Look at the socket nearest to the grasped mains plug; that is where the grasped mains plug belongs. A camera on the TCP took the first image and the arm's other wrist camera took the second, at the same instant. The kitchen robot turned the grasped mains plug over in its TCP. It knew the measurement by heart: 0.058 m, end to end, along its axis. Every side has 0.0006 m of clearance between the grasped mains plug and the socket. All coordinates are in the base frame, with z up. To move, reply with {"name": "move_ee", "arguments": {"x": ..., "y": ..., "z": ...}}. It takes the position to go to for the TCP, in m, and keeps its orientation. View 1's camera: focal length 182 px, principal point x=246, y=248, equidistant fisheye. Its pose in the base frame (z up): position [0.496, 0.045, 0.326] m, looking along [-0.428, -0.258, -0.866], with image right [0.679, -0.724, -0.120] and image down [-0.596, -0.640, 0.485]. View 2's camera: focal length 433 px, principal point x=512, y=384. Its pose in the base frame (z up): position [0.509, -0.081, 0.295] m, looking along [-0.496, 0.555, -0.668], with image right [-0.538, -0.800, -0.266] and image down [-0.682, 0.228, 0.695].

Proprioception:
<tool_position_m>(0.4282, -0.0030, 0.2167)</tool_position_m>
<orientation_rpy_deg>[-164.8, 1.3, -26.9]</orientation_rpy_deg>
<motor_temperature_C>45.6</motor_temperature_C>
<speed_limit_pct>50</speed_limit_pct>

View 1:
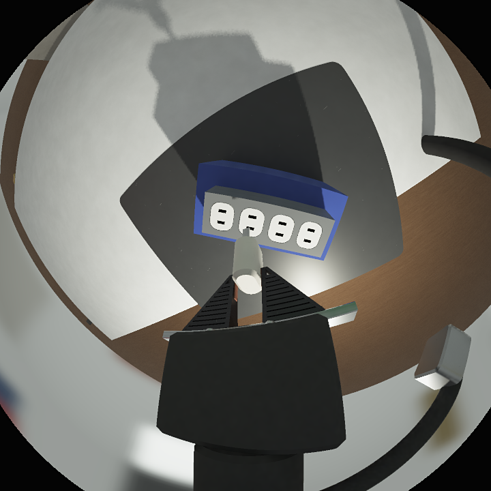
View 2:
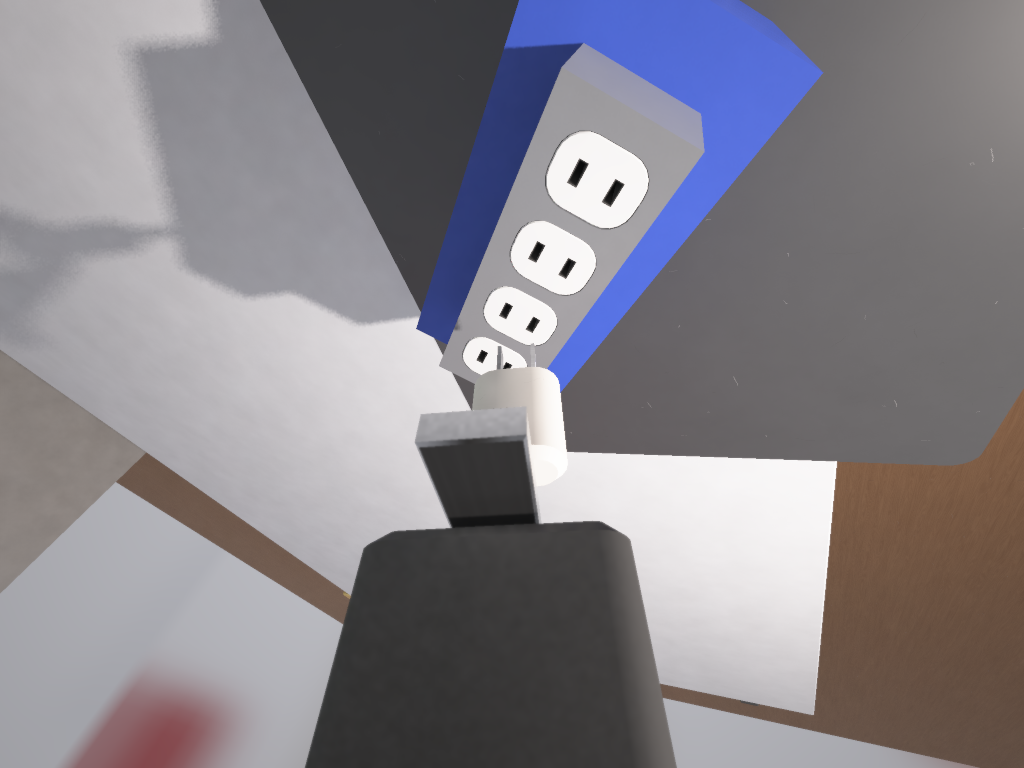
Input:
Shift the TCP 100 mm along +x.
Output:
{"name": "move_ee", "arguments": {"x": 0.5282, "y": -0.0030, "z": 0.2167}}
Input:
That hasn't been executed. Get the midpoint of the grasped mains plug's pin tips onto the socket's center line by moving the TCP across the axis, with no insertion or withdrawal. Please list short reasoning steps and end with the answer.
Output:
Now at (0.4282, -0.0030, 0.2167)
Move by (0.0034, 0.0023, 0.0000)
x: 0.4282 + 0.0034 = 0.4316
y: -0.0030 + 0.0023 = -0.0007
z: 0.2167 + 0.0000 = 0.2167
Answer: {"name": "move_ee", "arguments": {"x": 0.4316, "y": -0.0007, "z": 0.2167}}
